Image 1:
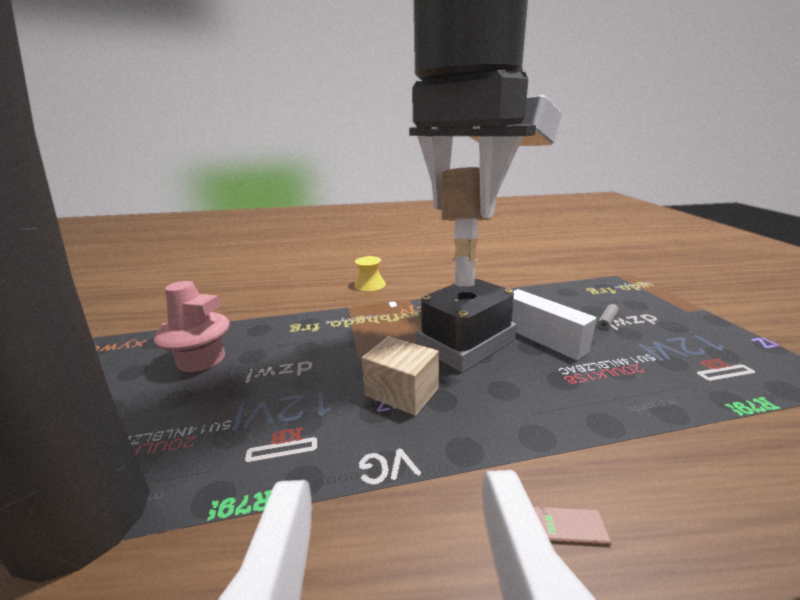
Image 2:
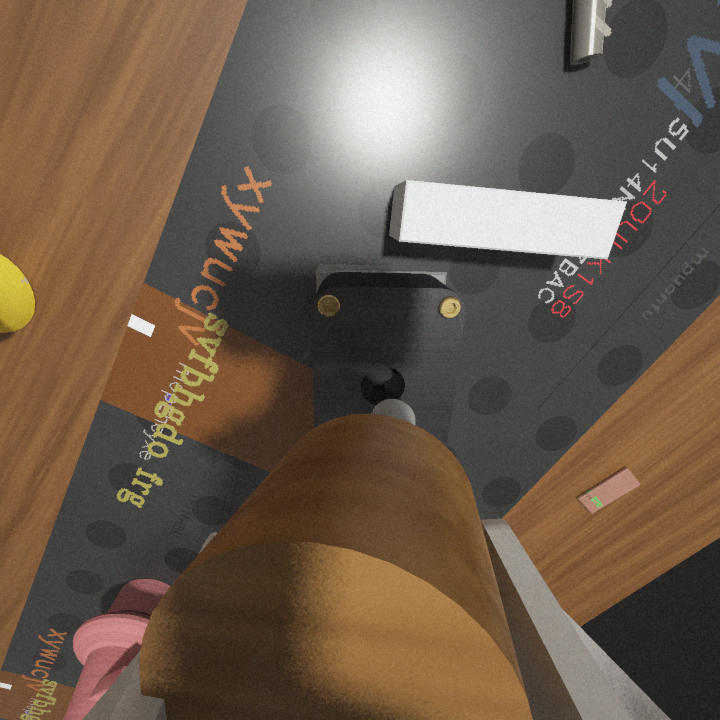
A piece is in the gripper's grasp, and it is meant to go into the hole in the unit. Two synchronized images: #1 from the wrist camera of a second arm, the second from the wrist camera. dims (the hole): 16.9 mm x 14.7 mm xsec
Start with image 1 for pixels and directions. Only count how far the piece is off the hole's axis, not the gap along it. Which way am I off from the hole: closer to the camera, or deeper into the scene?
Closer to the camera.

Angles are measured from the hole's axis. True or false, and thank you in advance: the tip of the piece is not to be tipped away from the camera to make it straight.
False

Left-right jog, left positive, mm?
-2.0 mm

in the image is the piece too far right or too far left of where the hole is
too far left
